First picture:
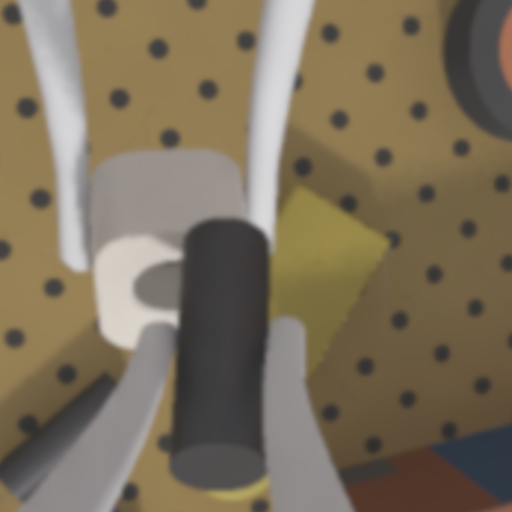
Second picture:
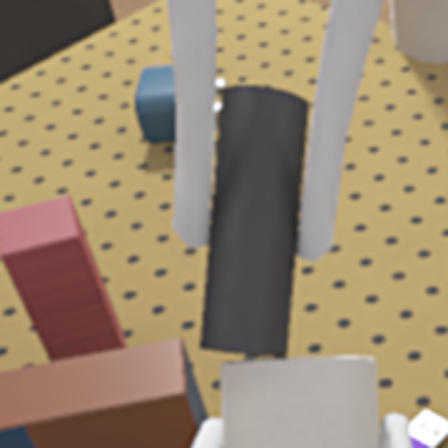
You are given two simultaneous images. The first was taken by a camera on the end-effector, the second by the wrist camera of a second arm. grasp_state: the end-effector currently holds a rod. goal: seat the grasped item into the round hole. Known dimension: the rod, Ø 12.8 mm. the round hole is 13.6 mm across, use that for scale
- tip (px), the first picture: x=226, y=245
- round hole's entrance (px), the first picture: x=177, y=288
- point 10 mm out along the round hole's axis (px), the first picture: x=183, y=343
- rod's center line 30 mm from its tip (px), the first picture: x=220, y=422
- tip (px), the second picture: x=243, y=353
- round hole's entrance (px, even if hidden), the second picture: x=297, y=363
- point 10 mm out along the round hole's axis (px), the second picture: x=295, y=300
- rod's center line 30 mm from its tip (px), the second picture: x=261, y=146
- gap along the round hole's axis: 1.0 mm
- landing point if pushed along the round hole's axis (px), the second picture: x=244, y=360
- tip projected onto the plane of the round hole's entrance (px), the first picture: x=226, y=239
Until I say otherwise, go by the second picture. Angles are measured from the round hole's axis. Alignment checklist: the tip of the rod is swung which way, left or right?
left
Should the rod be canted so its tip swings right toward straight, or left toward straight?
Right
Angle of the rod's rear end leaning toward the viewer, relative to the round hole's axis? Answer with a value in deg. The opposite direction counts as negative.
+2
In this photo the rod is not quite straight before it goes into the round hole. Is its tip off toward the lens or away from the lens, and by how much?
Away from the lens, 2°
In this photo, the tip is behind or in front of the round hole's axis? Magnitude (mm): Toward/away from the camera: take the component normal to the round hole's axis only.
in front, 10.8 mm
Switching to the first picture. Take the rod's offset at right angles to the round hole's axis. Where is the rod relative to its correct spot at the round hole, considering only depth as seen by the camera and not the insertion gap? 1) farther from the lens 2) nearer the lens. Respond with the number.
2
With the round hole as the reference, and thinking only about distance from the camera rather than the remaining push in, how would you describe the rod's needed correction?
Further from the camera
